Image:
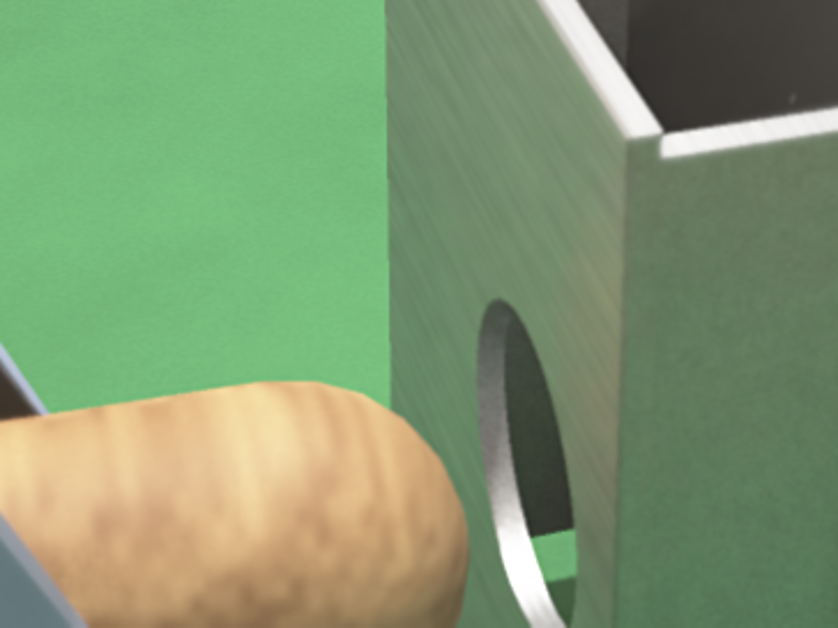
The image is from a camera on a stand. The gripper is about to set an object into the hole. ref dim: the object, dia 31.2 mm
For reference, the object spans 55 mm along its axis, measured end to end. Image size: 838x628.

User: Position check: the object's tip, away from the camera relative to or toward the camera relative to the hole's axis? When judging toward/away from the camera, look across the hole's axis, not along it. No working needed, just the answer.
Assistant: Toward

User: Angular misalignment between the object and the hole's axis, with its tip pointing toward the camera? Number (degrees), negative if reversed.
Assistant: 2

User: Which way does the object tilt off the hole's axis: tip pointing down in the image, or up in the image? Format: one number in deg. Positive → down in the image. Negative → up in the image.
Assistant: 2

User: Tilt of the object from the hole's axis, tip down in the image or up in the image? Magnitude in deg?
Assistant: 2° down
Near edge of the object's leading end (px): (467,533)

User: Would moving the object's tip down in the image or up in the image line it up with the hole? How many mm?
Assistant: 4 mm up

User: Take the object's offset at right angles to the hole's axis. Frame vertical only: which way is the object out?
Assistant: Toward the bottom
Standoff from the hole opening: 8 mm
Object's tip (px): (461,534)
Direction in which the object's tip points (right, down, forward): [0.93, -0.10, 0.34]
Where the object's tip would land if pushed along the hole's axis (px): (548,516)
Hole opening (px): (523,470)
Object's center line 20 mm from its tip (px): (227,575)
